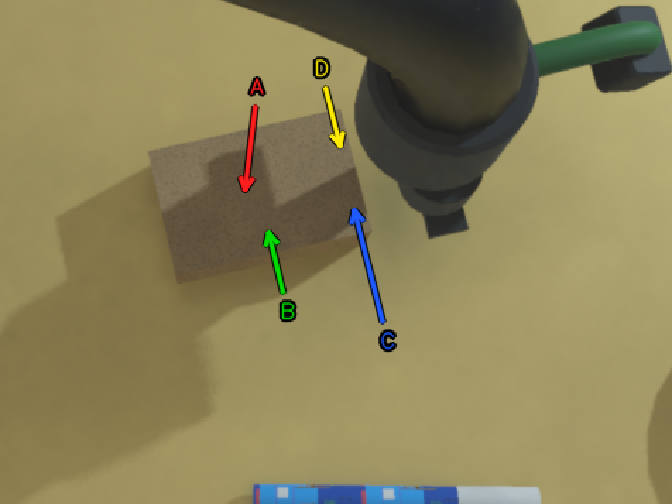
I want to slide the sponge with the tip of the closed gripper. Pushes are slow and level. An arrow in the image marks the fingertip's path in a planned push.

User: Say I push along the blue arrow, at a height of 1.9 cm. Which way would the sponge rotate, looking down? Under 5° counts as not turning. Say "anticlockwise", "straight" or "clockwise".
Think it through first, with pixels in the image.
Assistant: The push goes from (382, 321) to (354, 210).
In the image, it goes mostly up.
The center of mass is at (258, 197).
The push's line passes right of the center of mass.
Pushing up, right of the center of mass, turns it counterclockwise.
Answer: anticlockwise
